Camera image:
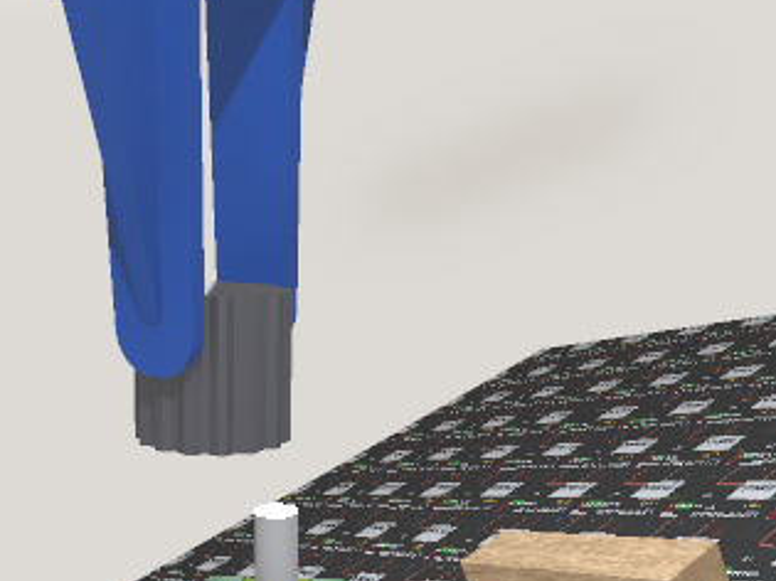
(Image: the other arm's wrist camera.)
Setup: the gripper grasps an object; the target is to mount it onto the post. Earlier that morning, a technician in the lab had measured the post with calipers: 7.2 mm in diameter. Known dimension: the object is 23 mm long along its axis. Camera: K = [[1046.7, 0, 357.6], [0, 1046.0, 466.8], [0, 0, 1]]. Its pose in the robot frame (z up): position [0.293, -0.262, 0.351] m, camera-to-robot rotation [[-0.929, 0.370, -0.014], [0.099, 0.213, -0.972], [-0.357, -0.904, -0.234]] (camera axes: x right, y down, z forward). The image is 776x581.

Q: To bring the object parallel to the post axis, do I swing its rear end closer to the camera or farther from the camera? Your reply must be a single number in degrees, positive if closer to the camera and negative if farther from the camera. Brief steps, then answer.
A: If it were straight, the object would be seen about 75° from end-on
It's seen about 76° from end-on
Its rear end leans 76 - 75 = 1° farther from the camera, so its leading end points closer to the camera
Answer: 1
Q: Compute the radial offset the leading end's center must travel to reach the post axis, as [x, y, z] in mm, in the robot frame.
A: [-9.1, -2.6, -3.3]
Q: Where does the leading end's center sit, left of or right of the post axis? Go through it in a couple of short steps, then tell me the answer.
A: Leading end at [213, 437], post at [276, 510]
Gap along the axis ≈ 13.3 mm
Pushed straight on, it lands at [215, 517]
Its miss has a component of 60.5 px left
Scale that way ≈ 6.22 px/mm
Offset = 60.5 / 6.22 = 9.7 mm
Answer: left
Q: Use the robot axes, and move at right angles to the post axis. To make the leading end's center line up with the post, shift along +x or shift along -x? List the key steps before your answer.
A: Move right ≈ 9.7 mm, along [-0.93, -0.01, -0.36]
Move farther from the camera ≈ 2.5 mm, along [-0.02, -1.00, 0.08]
x: 9.7 × -0.93 + 2.5 × -0.02 = -9.1 mm
Answer: -x
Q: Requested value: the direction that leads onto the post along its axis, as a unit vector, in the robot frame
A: [0.36, -0.08, -0.93]
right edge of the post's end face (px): [298, 510]
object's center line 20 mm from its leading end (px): [213, 308]
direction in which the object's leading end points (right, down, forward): [-0.04, 0.96, 0.26]
